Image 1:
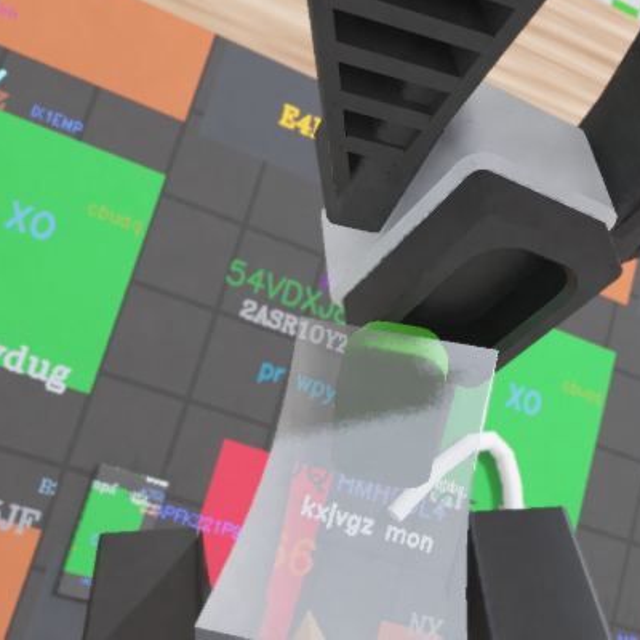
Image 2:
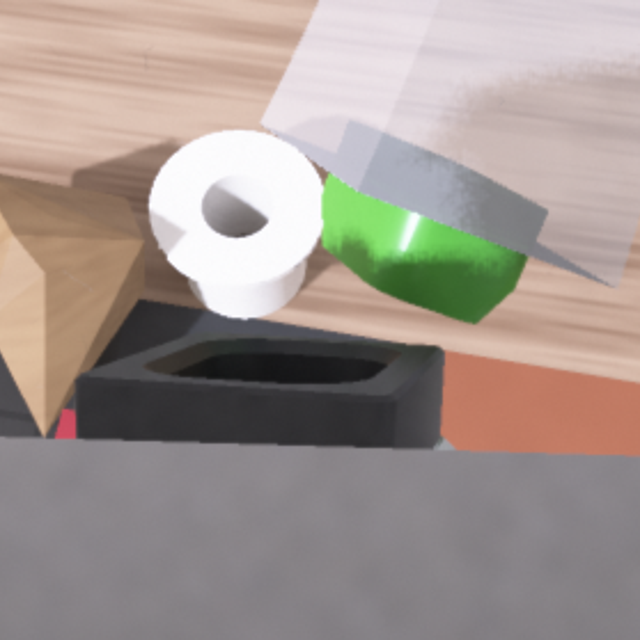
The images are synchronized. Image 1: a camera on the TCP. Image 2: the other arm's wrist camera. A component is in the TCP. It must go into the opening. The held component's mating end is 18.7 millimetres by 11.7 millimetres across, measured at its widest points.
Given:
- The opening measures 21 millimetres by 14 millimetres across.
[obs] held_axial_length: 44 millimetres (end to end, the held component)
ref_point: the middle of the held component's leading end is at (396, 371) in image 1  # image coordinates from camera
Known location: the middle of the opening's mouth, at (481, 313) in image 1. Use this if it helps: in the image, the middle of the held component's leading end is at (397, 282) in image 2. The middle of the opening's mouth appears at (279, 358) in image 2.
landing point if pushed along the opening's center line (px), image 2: (394, 350)
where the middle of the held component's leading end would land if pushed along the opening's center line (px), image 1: (390, 336)

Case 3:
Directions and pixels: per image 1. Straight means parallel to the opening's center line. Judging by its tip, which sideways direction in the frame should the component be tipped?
Left

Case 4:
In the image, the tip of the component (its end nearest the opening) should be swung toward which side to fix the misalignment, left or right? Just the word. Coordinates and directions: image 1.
left

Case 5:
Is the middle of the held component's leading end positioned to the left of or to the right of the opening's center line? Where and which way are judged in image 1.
left

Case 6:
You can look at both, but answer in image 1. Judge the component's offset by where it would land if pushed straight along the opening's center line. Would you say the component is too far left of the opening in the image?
Yes

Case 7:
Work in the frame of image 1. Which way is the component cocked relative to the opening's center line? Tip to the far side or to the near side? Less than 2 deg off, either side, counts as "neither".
far side

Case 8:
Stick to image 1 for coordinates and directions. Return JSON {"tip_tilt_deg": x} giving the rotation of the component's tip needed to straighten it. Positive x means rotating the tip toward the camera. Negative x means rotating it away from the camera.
{"tip_tilt_deg": 15}
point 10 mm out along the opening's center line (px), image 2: (282, 215)

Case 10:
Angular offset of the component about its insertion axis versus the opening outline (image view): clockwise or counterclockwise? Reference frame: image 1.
counterclockwise

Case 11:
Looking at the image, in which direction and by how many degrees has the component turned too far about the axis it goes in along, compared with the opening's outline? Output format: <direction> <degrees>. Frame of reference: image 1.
counterclockwise 32
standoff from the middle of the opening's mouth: 5.1 mm
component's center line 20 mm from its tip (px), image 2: (504, 17)
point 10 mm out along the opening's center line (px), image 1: (498, 383)

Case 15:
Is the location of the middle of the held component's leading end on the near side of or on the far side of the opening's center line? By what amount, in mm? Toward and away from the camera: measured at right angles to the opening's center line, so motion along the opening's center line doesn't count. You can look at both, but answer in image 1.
far side, 1.4 mm

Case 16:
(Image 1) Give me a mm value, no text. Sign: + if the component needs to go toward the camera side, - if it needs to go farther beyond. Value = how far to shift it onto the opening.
1.4
